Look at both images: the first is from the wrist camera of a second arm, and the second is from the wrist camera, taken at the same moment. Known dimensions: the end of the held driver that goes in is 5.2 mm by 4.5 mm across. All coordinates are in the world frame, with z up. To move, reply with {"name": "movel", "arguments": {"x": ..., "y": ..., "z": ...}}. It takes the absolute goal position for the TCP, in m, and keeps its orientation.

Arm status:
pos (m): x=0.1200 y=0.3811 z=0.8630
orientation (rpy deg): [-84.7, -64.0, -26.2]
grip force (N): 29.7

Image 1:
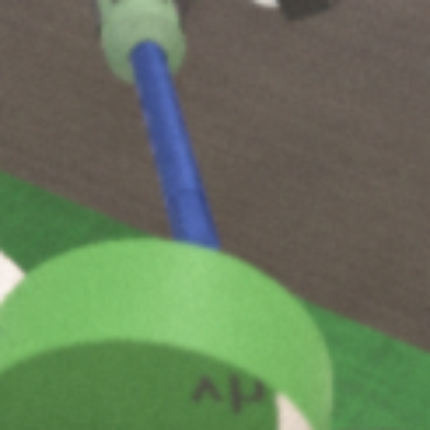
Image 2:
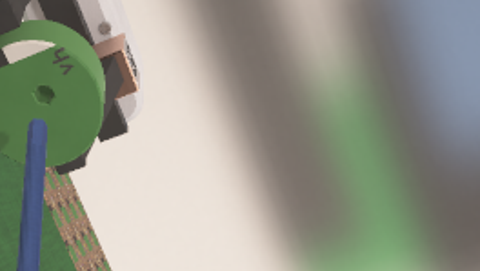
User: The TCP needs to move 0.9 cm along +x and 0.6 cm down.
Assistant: {"name": "movel", "arguments": {"x": 0.1290, "y": 0.3811, "z": 0.8570}}
